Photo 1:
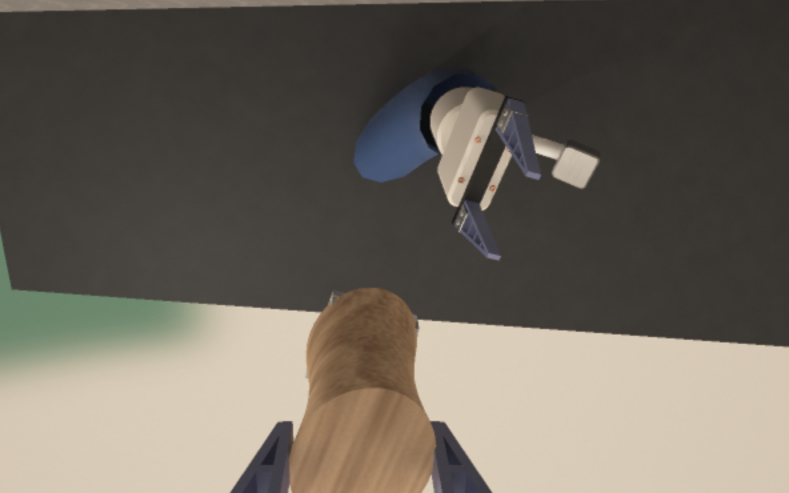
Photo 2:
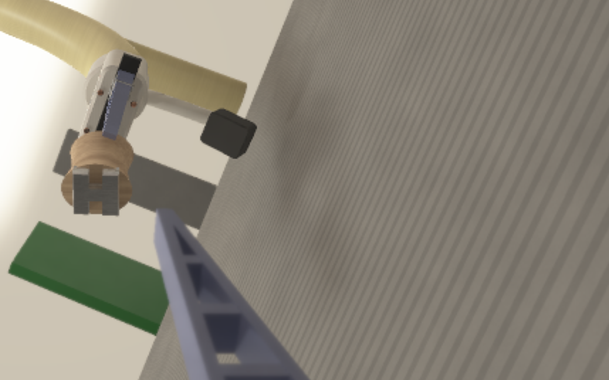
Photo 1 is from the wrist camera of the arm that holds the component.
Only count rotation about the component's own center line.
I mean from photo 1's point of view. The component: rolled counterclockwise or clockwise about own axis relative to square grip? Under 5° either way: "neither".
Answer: Clockwise
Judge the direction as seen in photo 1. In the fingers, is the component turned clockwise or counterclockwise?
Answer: Clockwise
